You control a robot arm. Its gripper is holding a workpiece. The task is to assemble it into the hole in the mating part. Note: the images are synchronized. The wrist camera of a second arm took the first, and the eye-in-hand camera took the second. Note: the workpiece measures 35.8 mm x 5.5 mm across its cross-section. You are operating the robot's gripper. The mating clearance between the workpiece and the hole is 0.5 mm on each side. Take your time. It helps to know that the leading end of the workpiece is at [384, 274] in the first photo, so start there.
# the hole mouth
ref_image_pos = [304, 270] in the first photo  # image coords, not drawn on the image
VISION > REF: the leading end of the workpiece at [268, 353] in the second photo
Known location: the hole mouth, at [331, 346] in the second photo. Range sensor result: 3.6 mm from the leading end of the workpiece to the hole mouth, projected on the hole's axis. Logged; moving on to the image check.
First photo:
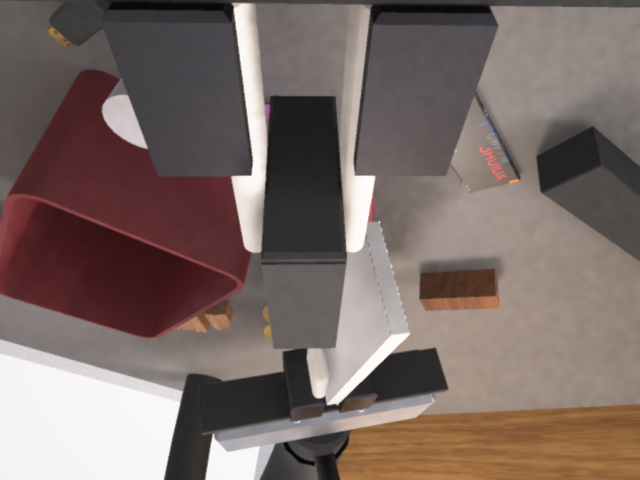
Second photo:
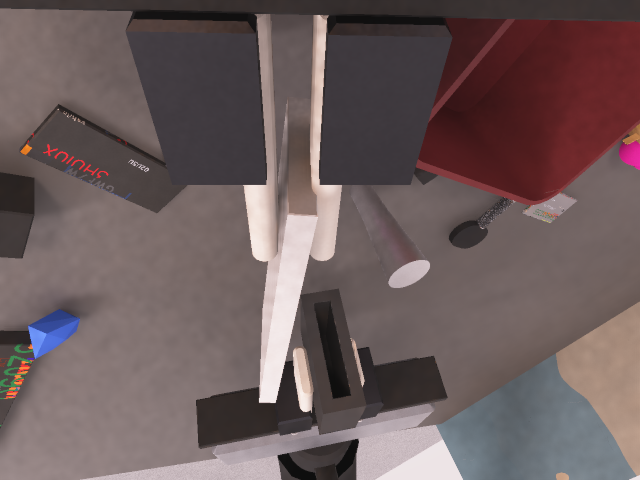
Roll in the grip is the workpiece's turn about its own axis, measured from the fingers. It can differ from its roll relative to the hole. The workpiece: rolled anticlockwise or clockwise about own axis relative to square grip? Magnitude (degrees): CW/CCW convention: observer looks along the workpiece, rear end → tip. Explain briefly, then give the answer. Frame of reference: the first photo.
Across its tip, its midline runs from [375, 275] to [393, 273]
Square in the fingers, that would run from [375, 275] to [393, 273]
So it's rolled about 0°
Answer: 0°
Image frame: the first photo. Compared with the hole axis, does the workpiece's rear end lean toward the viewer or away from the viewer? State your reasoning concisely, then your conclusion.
Tip at [384, 274]
50 mm back along its center line: [346, 331]
If it were straight, that would be at [366, 344]
The difference has a component of 8.9 px away from the viewer
At about 2.48 px/mm, that's 8.9 / 2.48 = 3.6 mm
Its rear end leans asin(3.6 / 50) = 4° that way, so its tip points toward the viewer
Answer: Away
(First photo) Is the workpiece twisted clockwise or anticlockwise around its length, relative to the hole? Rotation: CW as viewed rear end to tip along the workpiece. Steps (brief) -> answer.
Across its tip, its midline runs from [375, 275] to [393, 273]
Matched to the hole, that would run from [375, 274] to [394, 275]
So it's rolled about 9° clockwise
Answer: Clockwise
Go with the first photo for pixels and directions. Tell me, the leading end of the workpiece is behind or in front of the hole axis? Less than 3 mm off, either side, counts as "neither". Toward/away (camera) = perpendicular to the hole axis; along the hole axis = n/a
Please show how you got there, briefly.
The first photo: tip at [384, 274], hole at [304, 270]
The second photo: tip at [268, 353], hole at [331, 346]
Let g be the gap along the axis, d the offset away from the first photo's camera, and s the offset to the right in the first photo
s ≈ 22.7 mm
In the first photo it looks 1.4 mm out along the axis: 0.53 g - 0.84 d + 0.14 s = 1.4
In the second photo it looks -5.9 mm out along the axis: 0.33 g + 0.82 d - 0.47 s = -5.9
Solving: g = 3.6 mm, d = 4.4 mm
Answer: Behind
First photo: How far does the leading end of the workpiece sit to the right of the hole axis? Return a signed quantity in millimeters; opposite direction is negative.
+22.7
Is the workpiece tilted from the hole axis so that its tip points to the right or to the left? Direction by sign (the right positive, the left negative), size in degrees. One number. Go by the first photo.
+9
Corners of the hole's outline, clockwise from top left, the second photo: [313, 303], [329, 300], [351, 395], [333, 398]
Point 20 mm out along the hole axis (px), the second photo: [334, 326]
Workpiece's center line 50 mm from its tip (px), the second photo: [281, 274]
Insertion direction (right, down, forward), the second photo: [-0.03, 0.53, 0.85]
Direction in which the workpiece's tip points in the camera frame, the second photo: [-0.15, 0.62, 0.77]
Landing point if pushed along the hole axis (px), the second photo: [269, 356]
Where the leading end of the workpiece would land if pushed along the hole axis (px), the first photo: [386, 267]
